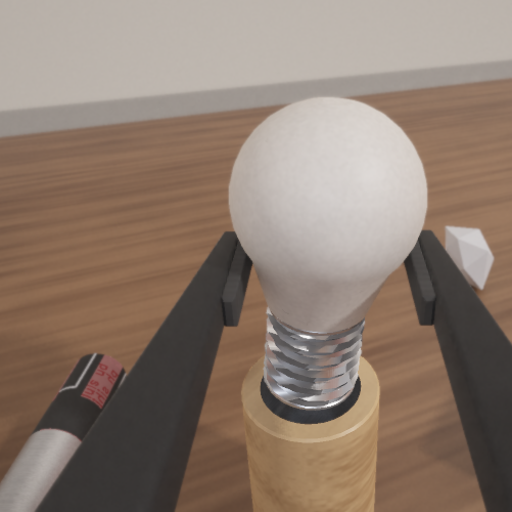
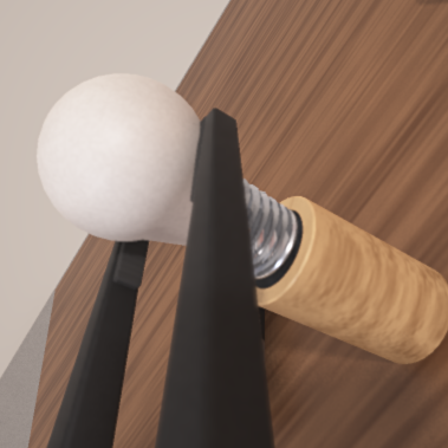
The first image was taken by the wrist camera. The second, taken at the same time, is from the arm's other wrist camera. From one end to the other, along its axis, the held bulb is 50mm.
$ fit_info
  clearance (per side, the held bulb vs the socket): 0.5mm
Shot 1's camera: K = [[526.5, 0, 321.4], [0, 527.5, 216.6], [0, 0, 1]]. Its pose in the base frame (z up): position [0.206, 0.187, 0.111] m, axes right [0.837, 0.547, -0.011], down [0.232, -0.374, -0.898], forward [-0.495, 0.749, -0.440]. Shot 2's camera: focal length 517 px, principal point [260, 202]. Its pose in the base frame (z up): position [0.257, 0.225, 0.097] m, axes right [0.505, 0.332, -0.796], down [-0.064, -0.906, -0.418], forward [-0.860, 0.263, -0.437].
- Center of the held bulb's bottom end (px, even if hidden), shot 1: [309, 377]
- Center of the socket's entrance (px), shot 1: [310, 384]
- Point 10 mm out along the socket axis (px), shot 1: [309, 339]
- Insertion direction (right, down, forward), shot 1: [0.01, 0.90, 0.44]
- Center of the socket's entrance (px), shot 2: [275, 248]
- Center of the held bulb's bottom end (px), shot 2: [271, 243]
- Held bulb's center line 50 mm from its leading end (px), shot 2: [51, 114]
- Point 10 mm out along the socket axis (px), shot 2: [236, 229]
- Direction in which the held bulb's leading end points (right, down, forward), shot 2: [0.73, 0.47, 0.49]
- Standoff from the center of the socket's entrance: 1 mm
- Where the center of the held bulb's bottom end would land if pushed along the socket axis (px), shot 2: [274, 245]
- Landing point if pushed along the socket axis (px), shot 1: [310, 380]

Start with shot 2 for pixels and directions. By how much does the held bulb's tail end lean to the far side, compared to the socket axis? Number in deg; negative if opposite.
-4

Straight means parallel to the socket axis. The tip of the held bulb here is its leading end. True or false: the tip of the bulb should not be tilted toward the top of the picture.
False

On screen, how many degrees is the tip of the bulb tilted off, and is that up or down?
4°, down

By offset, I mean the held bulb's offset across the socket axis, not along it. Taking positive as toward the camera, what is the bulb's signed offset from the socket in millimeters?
-1 mm

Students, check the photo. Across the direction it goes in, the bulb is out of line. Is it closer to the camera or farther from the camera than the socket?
Farther

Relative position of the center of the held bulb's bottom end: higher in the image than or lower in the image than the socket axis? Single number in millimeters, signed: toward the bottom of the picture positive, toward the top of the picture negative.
-1
